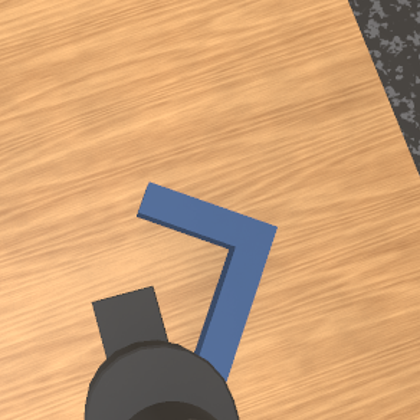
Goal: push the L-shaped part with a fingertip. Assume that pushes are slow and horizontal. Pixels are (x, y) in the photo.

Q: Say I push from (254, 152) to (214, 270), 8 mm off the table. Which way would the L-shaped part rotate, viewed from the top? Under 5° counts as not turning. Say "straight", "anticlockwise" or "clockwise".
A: straight
